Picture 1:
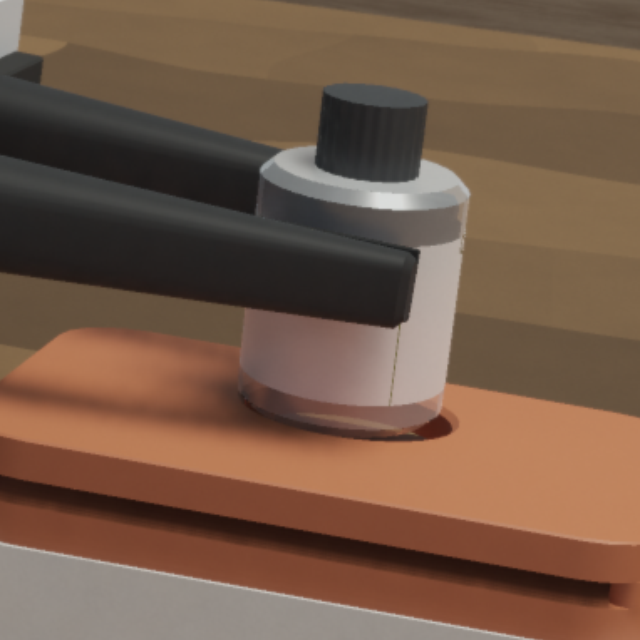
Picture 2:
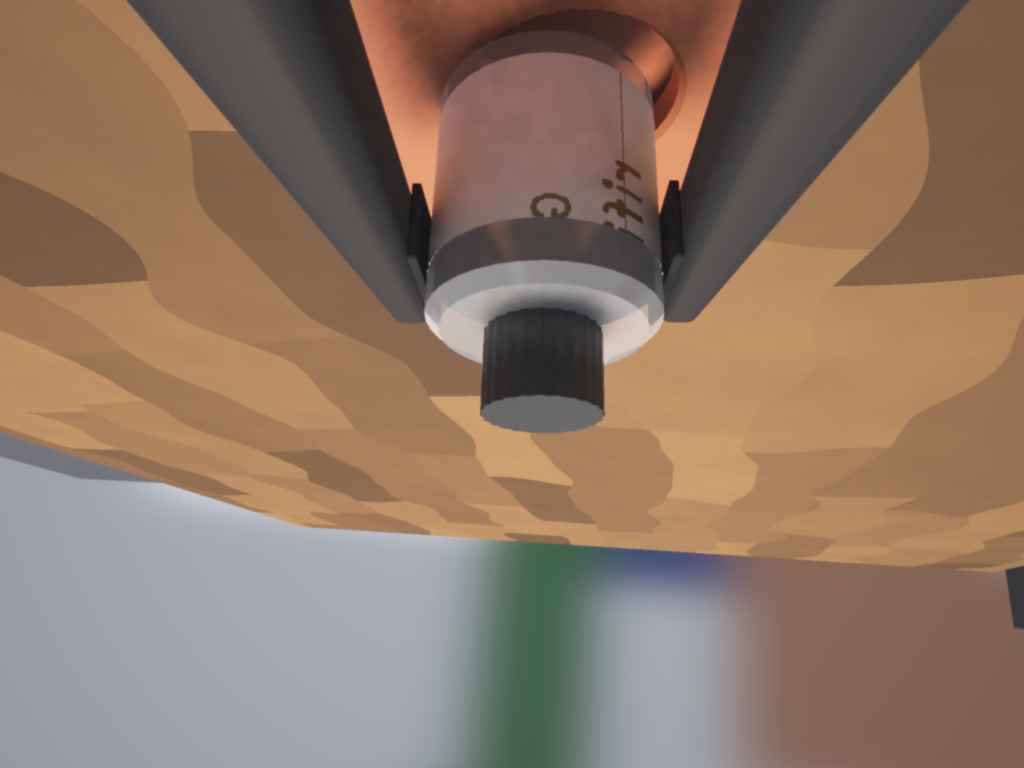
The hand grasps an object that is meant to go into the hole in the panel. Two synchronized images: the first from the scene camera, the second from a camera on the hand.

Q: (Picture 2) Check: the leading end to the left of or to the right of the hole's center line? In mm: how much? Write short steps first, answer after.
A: Leading end at [546, 107], hole at [571, 105]
Gap along the axis ≈ 1.1 mm
Pushed straight in, it lands at [545, 101]
Its miss has a component of 25.2 px to the left
Scale that way ≈ 6.22 px/mm
Offset = 25.2 / 6.22 = 4.1 mm
=> left, 4.1 mm
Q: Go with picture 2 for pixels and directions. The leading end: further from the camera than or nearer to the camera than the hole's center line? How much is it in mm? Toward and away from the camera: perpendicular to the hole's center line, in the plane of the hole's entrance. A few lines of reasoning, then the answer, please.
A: Picture 2: leading end at [546, 107], hole at [571, 105]
Picture 1: leading end at [338, 406], hole at [349, 408]
Let g be the gap along the axis, d the offset away from picture 2's camera, and s the offset to the right in picture 2
s ≈ -4.0 mm
In picture 2 it looks -0.2 mm out along the axis: 0.75 g + 0.66 d + 0.01 s = -0.2
In picture 1 it looks -1.8 mm across the axis (right is positive): 1.0 d + 0.08 s = -1.8
Solving: g = 1.1 mm, d = -1.5 mm
=> nearer, 1.5 mm
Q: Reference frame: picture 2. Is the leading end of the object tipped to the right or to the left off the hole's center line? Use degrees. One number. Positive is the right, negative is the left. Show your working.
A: Leading end at [546, 107]
50 mm back along its center line: [542, 402]
If it were straight, that would be at [566, 402]
The difference has a component of 23.9 px to the left
At about 7.4 px/mm, that's 23.9 / 7.4 = 3.2 mm
Its tail end leans asin(3.2 / 50) = 4° that way, so its leading end points to the right
=> 4
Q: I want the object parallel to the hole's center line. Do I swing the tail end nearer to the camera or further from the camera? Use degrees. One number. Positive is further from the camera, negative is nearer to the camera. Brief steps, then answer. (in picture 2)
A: Leading end at [546, 107]
50 mm back along its center line: [542, 402]
If it were straight, that would be at [566, 402]
The difference has a component of 1.9 px nearer to the camera
At about 2.32 px/mm, that's 1.9 / 2.32 = 0.8 mm
Its tail end leans asin(0.8 / 50) = 1° that way, so its leading end points further from the camera
=> 1
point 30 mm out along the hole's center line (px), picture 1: [374, 231]
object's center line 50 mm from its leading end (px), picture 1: [374, 107]
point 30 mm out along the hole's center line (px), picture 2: [584, 268]
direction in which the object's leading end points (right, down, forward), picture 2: [0.03, -0.94, 0.35]
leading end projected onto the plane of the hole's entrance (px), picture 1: [337, 412]
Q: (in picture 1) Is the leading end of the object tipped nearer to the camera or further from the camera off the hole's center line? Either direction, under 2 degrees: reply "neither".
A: further
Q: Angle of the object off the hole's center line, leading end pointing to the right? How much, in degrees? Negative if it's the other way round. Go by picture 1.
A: 1
